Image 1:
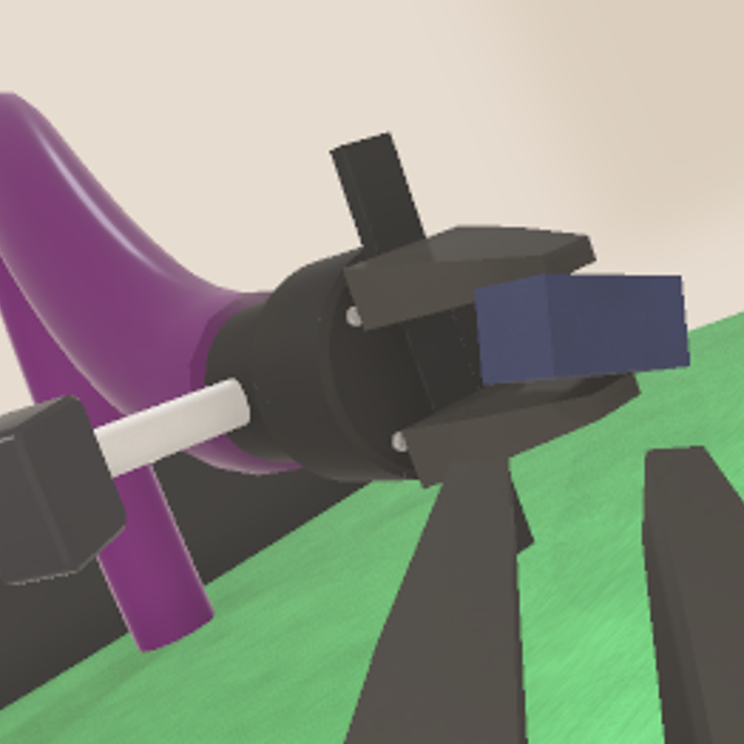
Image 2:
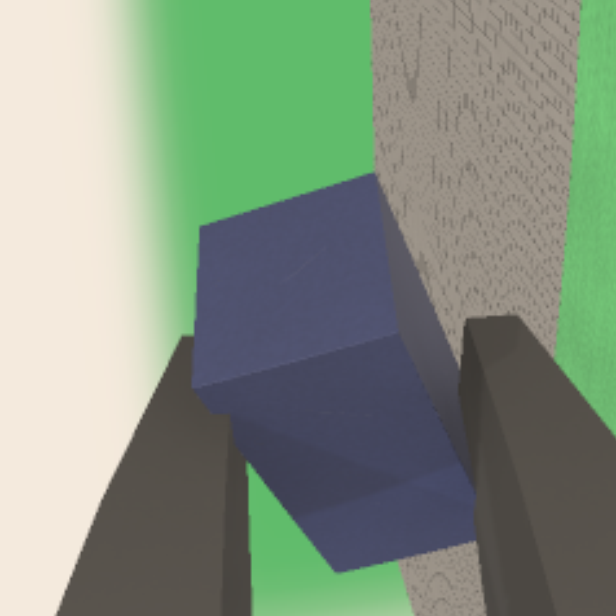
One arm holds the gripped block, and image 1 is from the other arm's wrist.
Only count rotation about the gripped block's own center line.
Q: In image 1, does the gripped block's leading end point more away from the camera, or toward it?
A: toward
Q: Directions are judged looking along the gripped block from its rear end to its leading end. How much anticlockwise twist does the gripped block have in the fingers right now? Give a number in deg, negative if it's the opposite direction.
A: 18
